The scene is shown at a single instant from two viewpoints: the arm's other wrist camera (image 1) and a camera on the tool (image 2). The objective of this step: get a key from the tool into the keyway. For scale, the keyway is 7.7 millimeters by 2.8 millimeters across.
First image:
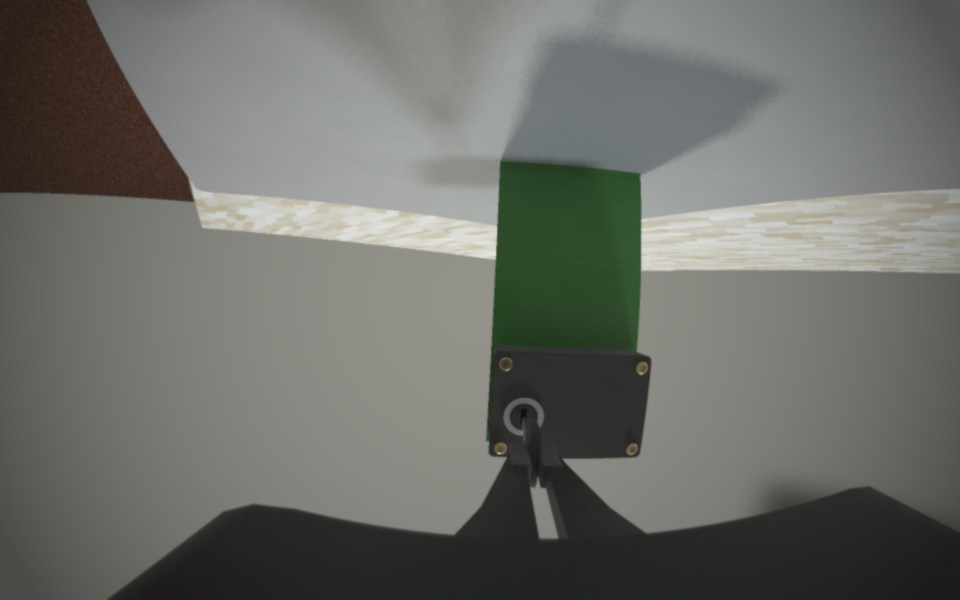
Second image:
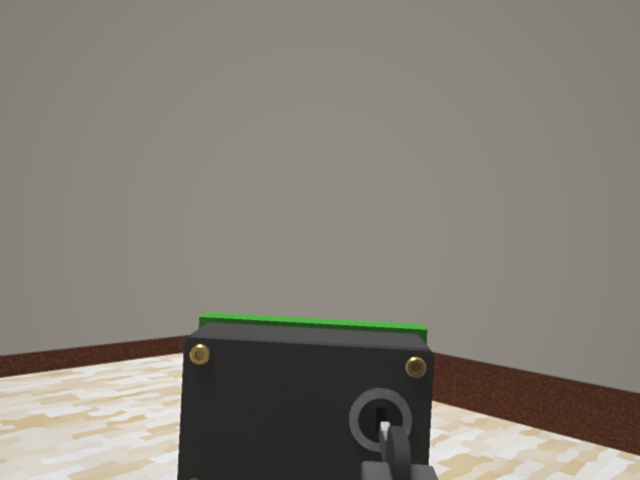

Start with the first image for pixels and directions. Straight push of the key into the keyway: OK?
Yes. It's lined up and straight, so push it straight in.
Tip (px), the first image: (524, 423)
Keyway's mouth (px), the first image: (523, 417)
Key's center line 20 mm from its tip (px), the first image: (528, 439)
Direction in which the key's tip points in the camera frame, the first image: [0.04, 0.00, 1.00]
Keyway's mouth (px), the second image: (380, 420)
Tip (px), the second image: (383, 430)
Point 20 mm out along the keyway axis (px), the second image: (386, 445)
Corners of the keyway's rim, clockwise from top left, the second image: (376, 407), (386, 407), (384, 434), (375, 433)
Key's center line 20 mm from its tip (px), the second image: (390, 457)
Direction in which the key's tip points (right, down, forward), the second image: [0.04, 0.00, 1.00]
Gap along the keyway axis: 8.7 mm
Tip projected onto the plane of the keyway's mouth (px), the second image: (381, 420)
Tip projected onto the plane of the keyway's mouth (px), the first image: (523, 417)
